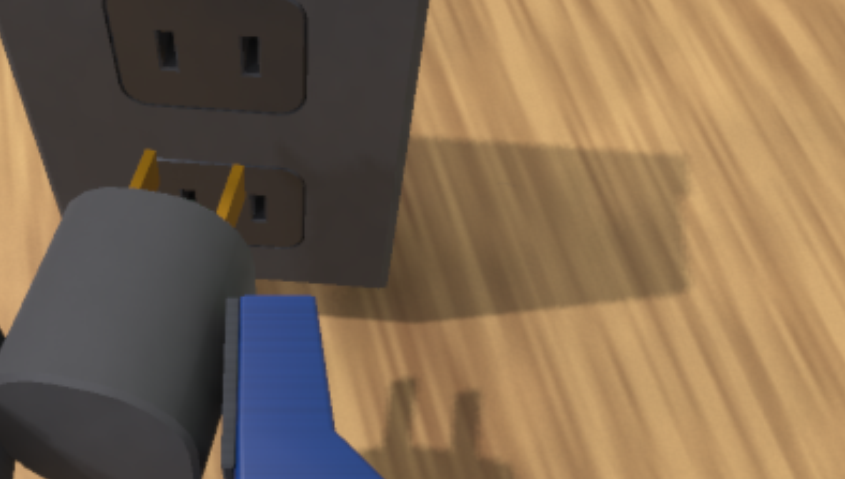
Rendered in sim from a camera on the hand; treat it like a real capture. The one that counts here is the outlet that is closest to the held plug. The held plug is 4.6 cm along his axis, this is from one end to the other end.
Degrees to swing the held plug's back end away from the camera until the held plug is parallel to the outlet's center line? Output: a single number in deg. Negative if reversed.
+3
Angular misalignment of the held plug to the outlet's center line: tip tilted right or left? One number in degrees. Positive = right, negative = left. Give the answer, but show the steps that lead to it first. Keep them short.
Tip at [196, 171]
30 mm back along its center line: [132, 340]
If it were straight, that would be at [163, 354]
The difference has a component of 33.1 px left
At about 8.0 px/mm, that's 33.1 / 8.0 = 4.1 mm
Its back end leans asin(4.1 / 30) = 8° that way, so its tip points right
=> +8
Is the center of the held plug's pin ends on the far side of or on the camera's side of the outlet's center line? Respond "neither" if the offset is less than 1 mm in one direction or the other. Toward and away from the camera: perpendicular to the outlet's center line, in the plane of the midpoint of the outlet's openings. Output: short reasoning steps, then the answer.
Tip at [196, 171], outlet at [208, 54]
Gap along the axis ≈ 21.2 mm
Pushed straight in, it lands at [216, 63]
Its miss has a component of 7.2 px away from the camera
Scale that way ≈ 4.89 px/mm
Offset = 7.2 / 4.89 = 1.5 mm
=> Far side
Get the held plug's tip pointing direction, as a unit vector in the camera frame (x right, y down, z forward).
[0.21, -0.82, 0.54]
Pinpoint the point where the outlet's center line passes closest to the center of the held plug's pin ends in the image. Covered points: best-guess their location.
[188, 163]
